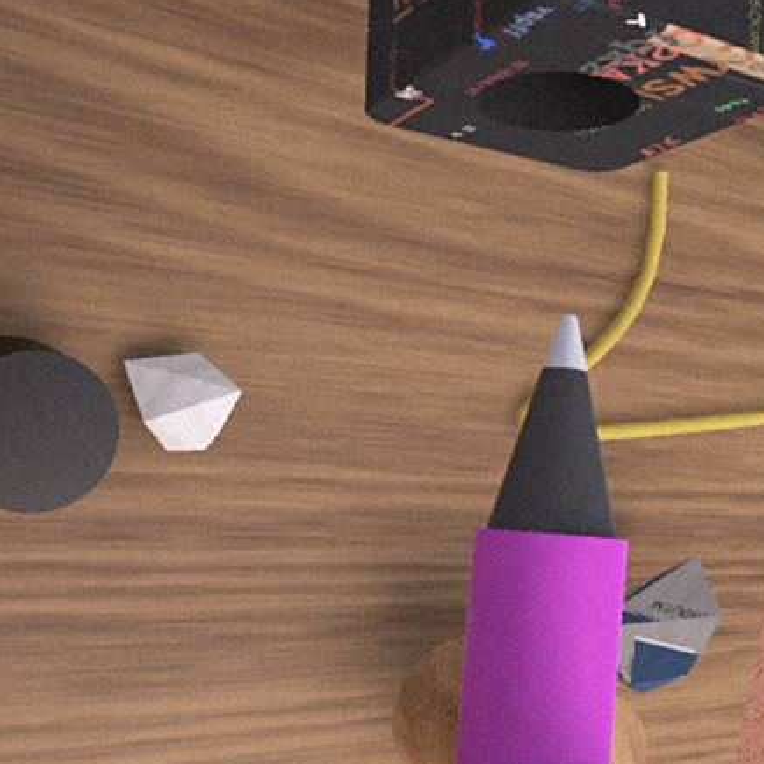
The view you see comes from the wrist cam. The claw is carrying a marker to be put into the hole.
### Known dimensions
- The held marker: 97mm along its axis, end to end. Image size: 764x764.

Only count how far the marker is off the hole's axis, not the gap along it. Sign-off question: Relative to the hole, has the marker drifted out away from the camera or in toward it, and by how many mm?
In toward the camera, 5.3 mm
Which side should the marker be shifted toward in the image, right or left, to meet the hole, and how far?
Left, 1.9 mm
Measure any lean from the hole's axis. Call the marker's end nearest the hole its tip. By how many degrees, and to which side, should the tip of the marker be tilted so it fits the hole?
3° to the left
